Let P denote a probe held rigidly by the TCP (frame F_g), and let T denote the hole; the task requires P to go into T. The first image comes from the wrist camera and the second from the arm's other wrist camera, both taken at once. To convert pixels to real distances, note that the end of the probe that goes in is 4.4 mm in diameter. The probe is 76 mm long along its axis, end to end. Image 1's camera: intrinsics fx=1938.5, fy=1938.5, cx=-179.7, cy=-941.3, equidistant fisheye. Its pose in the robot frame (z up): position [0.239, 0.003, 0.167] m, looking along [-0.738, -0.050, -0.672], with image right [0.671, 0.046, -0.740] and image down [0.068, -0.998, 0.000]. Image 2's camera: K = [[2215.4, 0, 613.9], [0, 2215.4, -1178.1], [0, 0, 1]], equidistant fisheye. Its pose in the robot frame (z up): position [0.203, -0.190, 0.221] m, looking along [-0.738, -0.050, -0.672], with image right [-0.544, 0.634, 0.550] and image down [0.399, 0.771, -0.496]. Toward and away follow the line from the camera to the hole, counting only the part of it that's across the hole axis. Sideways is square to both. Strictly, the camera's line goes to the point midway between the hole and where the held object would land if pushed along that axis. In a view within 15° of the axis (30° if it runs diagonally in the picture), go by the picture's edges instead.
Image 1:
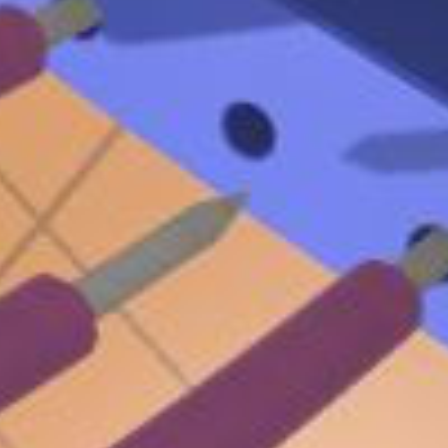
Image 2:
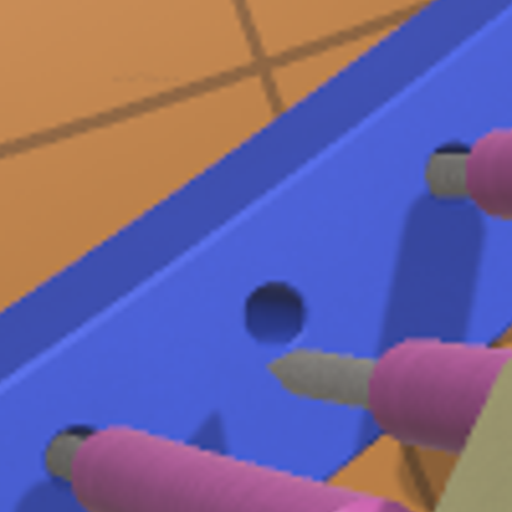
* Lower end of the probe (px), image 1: [246, 194]
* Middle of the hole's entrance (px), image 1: [248, 131]
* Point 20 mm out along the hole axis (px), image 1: [122, 211]
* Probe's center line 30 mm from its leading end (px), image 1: [38, 329]
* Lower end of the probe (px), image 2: [270, 366]
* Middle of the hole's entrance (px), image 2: [276, 316]
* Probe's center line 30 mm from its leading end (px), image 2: [434, 394]
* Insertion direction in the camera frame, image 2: [-0.55, 0.50, 0.67]
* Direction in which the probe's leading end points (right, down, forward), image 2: [-0.55, 0.50, 0.67]
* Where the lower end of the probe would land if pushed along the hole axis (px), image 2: [230, 359]
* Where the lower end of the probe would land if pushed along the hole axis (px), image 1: [298, 158]
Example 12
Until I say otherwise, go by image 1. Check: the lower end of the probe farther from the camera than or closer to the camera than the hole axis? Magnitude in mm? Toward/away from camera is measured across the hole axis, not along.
Closer, 3 mm
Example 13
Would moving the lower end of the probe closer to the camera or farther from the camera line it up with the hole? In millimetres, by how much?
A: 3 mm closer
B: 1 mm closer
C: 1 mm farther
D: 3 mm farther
D
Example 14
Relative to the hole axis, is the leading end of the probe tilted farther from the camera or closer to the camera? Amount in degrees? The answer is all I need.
0°
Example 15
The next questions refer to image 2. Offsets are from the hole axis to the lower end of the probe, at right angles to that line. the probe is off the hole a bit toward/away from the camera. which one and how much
toward, 4 mm
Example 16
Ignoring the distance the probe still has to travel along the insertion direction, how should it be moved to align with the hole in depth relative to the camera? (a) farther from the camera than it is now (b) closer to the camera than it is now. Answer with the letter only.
a
